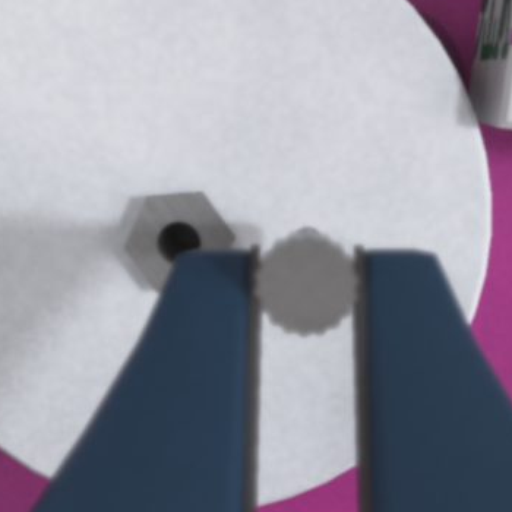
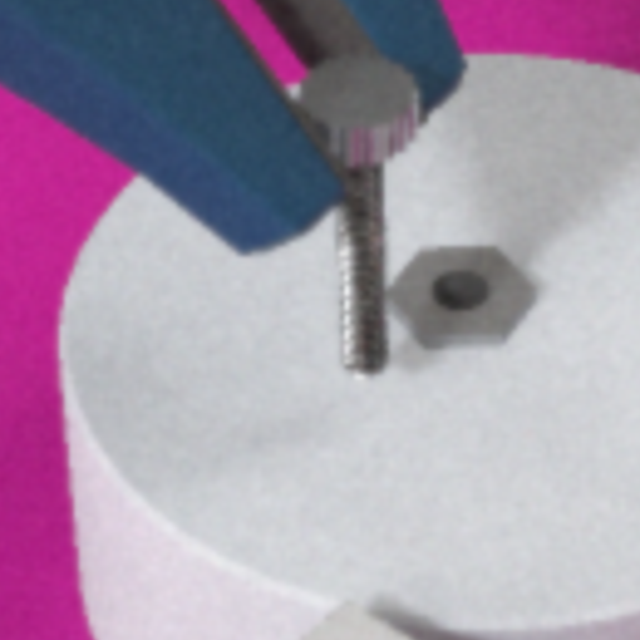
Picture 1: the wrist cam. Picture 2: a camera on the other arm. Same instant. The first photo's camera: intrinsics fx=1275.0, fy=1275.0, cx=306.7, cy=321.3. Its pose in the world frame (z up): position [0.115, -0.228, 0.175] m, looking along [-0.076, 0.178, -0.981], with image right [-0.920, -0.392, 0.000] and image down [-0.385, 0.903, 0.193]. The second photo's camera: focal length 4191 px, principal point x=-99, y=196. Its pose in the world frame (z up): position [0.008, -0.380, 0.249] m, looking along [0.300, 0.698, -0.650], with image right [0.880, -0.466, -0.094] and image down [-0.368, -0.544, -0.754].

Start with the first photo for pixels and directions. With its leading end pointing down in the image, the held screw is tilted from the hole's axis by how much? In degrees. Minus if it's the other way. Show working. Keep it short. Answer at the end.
Leading end at x=306, y=243
20 mm back along its center line: x=306, y=281
If it were straight, that would be at x=306, y=281
The difference has a component of 0.0 px up in the image
At about 13.89 px/mm, that's 0.0 / 13.89 = 0.0 mm
Its rear end leans asin(0.0 / 20) = 0° that way
=> 0

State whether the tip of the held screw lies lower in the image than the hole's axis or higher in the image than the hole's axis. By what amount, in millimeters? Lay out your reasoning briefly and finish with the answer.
Leading end at x=306, y=243, hole at x=178, y=243
Gap along the axis ≈ 2.6 mm
Pushed straight in, it lands at x=306, y=239
Its miss has a component of 3.7 px up in the image
Scale that way ≈ 11.22 px/mm
Offset = 3.7 / 11.22 = 0.3 mm
=> 0.3 mm higher

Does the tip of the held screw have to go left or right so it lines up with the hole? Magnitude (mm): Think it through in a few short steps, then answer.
Leading end at x=306, y=243, hole at x=178, y=243
Gap along the axis ≈ 2.6 mm
Pushed straight in, it lands at x=306, y=239
Its miss has a component of 127.8 px right
Scale that way ≈ 11.3 px/mm
Offset = 127.8 / 11.3 = 11.3 mm
=> 11.3 mm left
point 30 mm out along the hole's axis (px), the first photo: x=133, y=304
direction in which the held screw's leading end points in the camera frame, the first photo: [0.00, -0.19, 0.98]
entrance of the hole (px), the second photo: x=460, y=290
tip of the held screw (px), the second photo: x=365, y=363
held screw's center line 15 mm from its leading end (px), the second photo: x=359, y=183
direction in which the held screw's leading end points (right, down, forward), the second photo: [0.09, 0.75, 0.65]
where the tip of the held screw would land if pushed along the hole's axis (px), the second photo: x=366, y=392
